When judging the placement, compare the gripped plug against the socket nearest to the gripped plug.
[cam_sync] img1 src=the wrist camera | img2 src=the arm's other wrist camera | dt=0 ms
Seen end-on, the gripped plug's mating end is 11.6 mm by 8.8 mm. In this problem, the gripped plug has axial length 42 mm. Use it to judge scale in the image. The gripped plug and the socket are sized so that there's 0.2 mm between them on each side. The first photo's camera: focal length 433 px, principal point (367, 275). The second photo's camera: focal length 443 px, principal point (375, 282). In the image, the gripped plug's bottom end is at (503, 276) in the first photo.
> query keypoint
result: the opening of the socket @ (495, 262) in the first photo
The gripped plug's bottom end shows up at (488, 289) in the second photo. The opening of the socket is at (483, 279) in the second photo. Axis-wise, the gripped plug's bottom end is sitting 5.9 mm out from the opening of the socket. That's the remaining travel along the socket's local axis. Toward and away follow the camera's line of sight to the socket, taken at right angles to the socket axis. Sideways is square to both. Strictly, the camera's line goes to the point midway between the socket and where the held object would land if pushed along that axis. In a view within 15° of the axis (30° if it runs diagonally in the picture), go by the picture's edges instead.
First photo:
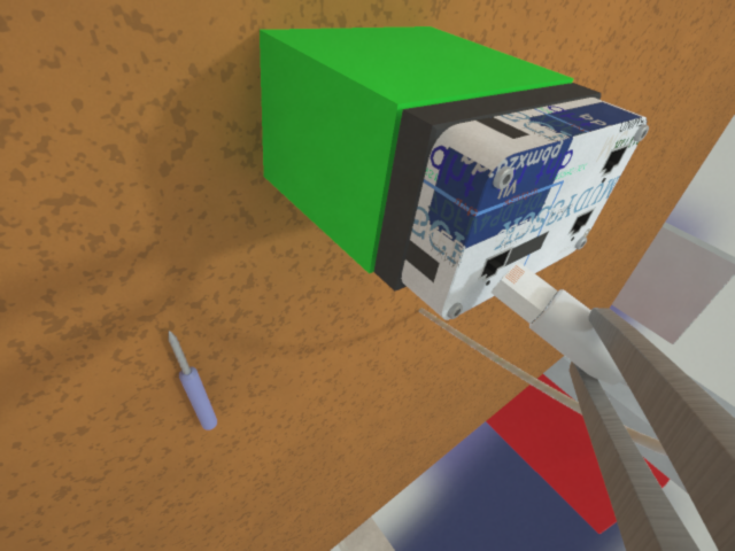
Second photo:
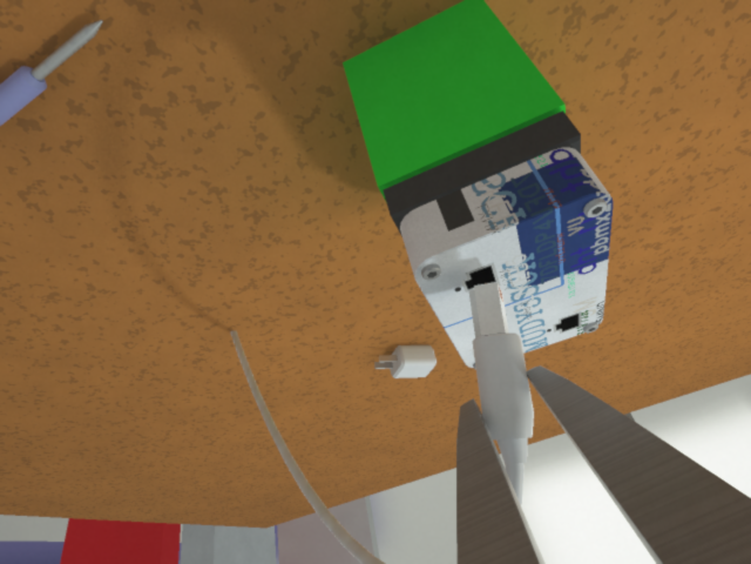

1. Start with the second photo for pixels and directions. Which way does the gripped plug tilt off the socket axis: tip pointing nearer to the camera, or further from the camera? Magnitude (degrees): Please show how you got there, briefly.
If it were straight, the gripped plug would be seen about 60° from end-on
It's seen about 73° from end-on
Its rear end leans 73 - 60 = 13° further from the camera, so its tip points nearer to the camera
So: Nearer, 13°
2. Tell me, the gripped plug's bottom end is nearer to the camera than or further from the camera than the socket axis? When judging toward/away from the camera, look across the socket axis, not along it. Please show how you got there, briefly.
The second photo: tip at (488, 289), socket at (483, 279)
The first photo: tip at (503, 276), socket at (495, 262)
Let g be the gap along the axis, d the offset away from the second photo's camera, and s the offset to the right in the second photo
s ≈ 0.2 mm
In the second photo it looks 3.2 mm out along the axis: 0.85 g + 0.53 d = 3.2
In the first photo it looks 1.9 mm across the axis (down is positive): -0.62 d - 0.78 s = 1.9
Solving: g = 5.8 mm, d = -3.3 mm
So: Nearer
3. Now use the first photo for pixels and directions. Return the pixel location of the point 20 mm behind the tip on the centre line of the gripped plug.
(558, 318)
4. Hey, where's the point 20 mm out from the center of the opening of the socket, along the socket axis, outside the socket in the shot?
(548, 300)
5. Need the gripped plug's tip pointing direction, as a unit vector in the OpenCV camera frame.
[-0.73, -0.63, 0.26]
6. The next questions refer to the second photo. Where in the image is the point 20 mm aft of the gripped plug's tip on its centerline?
(498, 355)
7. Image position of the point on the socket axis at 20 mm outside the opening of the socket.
(506, 334)
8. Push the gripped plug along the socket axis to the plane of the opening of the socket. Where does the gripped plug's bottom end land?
(482, 273)
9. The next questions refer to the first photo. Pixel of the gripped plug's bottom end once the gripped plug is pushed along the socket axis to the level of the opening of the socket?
(489, 265)
